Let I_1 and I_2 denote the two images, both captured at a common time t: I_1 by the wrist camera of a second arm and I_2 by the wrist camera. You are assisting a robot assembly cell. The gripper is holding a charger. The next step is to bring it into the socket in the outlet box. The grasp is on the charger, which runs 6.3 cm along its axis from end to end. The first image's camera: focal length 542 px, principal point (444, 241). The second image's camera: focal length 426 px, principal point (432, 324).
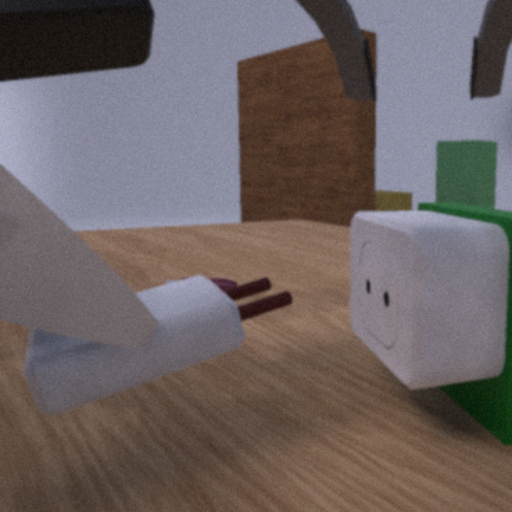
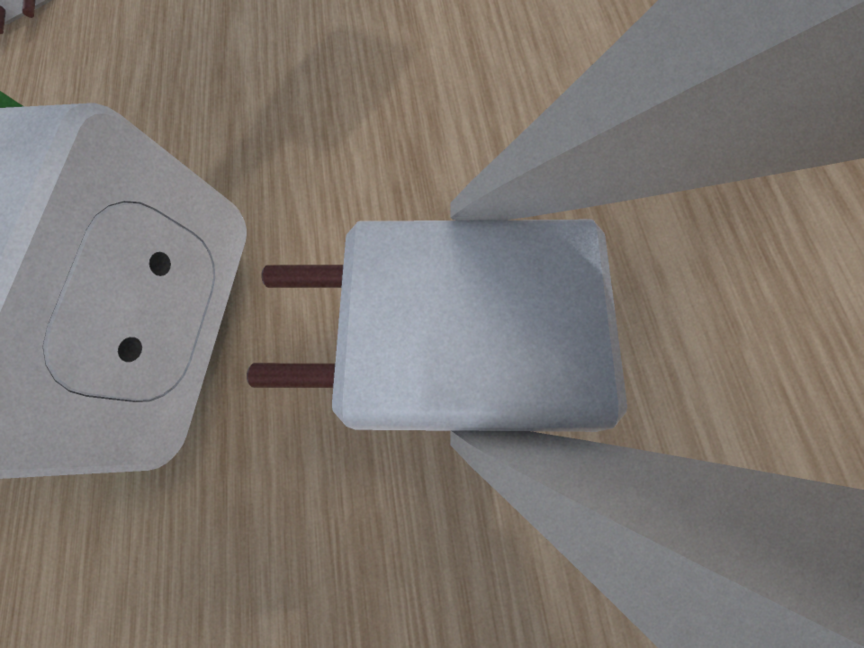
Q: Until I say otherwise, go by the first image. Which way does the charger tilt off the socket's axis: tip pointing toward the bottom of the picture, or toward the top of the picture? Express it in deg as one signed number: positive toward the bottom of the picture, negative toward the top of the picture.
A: -14

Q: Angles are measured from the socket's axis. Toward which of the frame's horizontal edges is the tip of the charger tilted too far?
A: Toward the top edge

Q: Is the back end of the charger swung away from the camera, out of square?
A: No

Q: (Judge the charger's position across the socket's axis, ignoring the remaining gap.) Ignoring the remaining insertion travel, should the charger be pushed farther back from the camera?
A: No.

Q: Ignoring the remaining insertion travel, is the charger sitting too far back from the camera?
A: Yes.

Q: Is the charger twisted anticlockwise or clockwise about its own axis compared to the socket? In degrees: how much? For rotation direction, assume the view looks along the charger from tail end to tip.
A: Clockwise, 3°

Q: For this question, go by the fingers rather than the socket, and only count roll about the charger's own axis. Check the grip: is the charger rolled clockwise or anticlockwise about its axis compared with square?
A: Clockwise

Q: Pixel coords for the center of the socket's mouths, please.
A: (376, 292)

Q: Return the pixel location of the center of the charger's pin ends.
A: (279, 289)

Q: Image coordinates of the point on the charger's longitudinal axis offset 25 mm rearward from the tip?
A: (194, 316)

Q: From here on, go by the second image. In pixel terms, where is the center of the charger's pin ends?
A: (258, 323)

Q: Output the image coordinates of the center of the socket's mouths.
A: (145, 305)

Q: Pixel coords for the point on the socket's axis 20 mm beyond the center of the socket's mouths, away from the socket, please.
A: (223, 315)

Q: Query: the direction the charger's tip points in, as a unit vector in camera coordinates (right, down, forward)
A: [-1.00, 0.00, 0.03]

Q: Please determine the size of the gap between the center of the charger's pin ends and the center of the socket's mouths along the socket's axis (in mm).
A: 30.8 mm

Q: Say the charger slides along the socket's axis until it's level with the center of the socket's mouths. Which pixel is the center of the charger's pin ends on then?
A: (130, 308)

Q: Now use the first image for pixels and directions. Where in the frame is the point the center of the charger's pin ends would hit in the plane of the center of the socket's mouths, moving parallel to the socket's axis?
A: (375, 283)

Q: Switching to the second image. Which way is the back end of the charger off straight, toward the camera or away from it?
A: Away from the camera, by 14°.

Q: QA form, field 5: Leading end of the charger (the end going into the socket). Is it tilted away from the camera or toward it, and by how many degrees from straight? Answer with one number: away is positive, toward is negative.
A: -14°
